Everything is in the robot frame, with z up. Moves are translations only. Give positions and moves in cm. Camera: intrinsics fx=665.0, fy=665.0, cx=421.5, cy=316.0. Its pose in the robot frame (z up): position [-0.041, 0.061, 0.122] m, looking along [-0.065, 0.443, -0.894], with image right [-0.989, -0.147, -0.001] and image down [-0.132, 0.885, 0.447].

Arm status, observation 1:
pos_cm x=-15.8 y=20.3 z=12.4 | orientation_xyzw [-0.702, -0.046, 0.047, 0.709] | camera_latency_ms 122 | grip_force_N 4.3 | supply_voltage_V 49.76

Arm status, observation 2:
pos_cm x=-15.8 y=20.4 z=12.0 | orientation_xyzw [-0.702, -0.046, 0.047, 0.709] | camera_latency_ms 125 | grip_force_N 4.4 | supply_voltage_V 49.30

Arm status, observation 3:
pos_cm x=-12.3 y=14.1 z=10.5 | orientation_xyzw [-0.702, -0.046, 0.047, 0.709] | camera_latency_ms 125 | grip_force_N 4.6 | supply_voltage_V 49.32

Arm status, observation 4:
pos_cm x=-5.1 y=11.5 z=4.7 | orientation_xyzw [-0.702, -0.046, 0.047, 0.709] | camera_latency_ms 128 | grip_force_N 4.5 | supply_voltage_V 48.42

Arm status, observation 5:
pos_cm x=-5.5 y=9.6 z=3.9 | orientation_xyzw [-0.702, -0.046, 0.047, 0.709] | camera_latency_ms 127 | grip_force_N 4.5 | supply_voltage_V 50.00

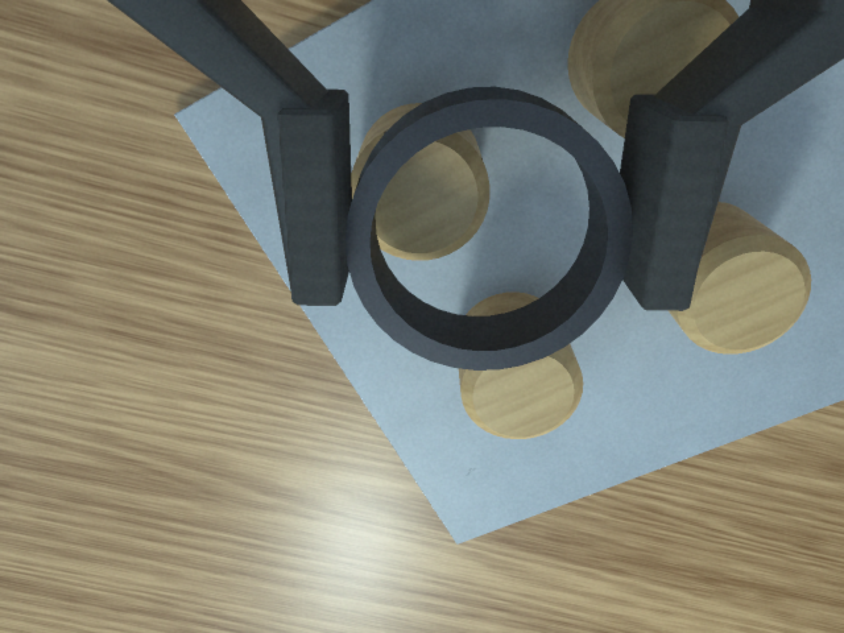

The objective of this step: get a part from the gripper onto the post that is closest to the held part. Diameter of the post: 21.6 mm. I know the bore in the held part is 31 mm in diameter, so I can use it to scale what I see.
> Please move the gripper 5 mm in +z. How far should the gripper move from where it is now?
x=0.0 y=0.0 z=0.5
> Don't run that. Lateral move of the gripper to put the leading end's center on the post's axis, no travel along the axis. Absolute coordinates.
x=-4.6 y=9.5 z=3.9
